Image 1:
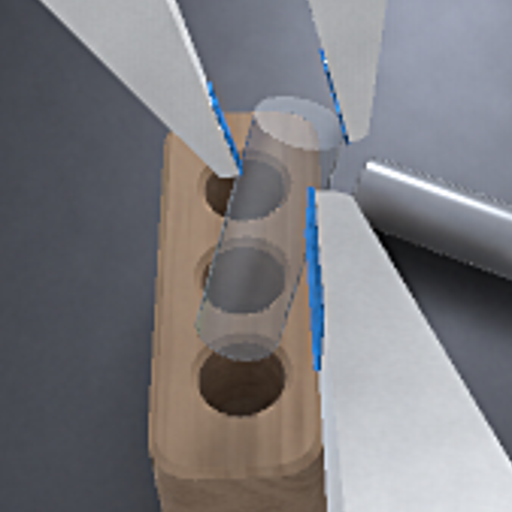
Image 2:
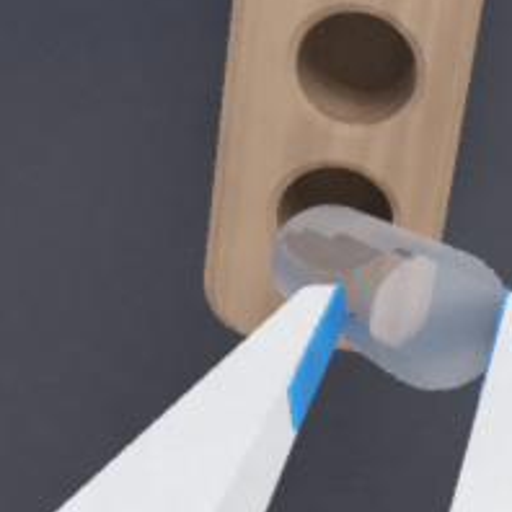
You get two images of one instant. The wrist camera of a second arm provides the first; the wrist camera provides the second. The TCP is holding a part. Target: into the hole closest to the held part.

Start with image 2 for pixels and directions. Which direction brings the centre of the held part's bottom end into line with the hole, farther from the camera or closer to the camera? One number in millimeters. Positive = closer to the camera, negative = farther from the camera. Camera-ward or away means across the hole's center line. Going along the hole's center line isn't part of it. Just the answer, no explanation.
0
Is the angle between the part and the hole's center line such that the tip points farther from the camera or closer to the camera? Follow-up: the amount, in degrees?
Farther, 17°
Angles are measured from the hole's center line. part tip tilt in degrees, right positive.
-16
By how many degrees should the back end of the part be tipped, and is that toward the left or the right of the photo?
16°, toward the left.
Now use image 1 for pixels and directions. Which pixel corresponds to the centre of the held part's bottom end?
(236, 334)
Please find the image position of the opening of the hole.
(241, 374)
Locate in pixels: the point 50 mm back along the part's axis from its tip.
(298, 129)
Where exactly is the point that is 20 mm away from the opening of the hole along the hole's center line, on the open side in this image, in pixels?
(234, 319)
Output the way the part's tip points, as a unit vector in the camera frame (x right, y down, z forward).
[-0.26, 0.79, 0.55]
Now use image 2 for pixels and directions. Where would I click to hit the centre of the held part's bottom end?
(328, 260)
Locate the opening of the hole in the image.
(334, 223)
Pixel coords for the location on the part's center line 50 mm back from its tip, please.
(437, 317)
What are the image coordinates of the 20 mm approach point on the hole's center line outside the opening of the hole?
(325, 270)
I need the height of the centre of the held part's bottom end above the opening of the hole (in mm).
15 mm
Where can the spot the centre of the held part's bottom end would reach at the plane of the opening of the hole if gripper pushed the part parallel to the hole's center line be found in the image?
(335, 225)
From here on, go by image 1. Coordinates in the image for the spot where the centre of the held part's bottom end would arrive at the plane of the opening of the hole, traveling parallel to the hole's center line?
(241, 376)
